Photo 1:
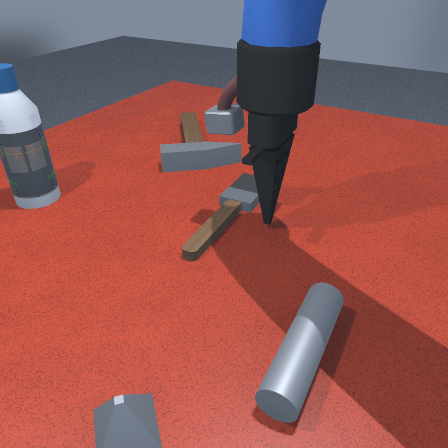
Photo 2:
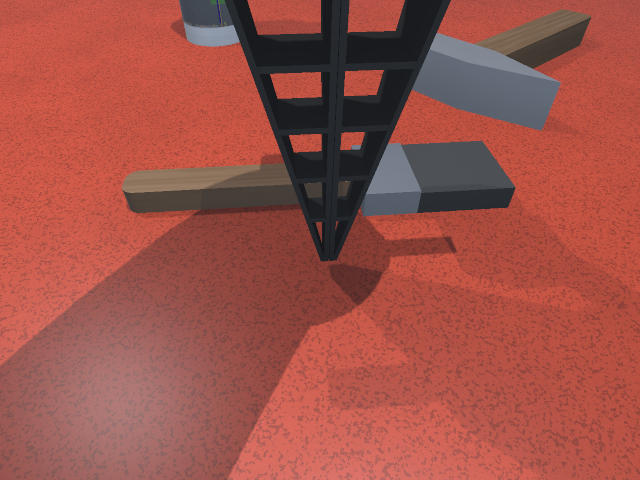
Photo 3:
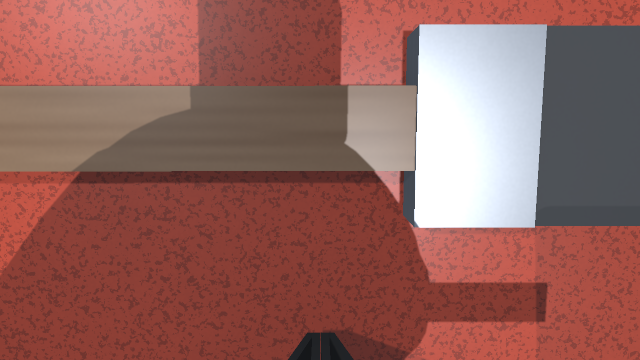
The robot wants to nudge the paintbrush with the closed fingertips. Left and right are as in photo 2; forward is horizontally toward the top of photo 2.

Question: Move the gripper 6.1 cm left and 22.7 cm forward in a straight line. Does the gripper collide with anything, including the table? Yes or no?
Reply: Yes
